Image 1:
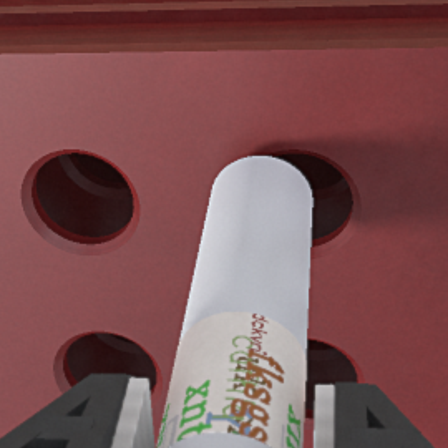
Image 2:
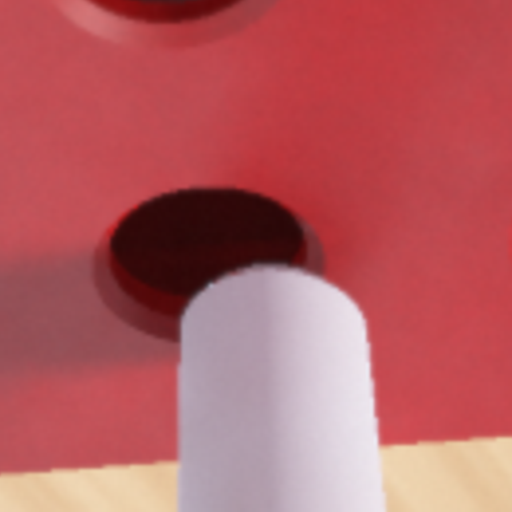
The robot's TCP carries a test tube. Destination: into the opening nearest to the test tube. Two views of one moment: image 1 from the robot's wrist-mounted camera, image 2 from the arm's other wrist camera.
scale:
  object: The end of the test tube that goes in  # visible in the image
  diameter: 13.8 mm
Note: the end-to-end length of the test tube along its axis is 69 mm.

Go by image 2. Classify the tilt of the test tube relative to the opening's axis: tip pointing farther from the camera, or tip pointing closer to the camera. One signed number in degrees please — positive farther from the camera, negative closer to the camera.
2
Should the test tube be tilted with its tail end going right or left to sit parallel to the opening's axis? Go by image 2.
right
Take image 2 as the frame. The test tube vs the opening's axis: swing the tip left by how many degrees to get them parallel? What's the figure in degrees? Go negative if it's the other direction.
3
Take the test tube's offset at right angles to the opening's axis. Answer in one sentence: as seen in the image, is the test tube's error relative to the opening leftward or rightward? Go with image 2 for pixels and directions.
Its error is rightward.
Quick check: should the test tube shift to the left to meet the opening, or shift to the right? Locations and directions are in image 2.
It should shift to the left.
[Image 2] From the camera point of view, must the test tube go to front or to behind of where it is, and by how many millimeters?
To front, 3.0 mm
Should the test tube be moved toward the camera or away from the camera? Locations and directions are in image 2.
toward the camera
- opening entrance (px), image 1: (297, 206)
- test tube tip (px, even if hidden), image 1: (262, 196)
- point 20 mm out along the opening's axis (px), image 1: (282, 289)
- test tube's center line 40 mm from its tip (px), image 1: (235, 403)
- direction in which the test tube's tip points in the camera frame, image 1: [0.09, -0.45, 0.89]
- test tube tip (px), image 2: (272, 323)
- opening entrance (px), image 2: (208, 268)
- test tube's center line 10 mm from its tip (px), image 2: (278, 451)
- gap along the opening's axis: 2.7 mm
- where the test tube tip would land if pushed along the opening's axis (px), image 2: (269, 290)
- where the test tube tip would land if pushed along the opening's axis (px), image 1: (264, 186)
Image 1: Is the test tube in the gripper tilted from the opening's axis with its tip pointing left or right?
left
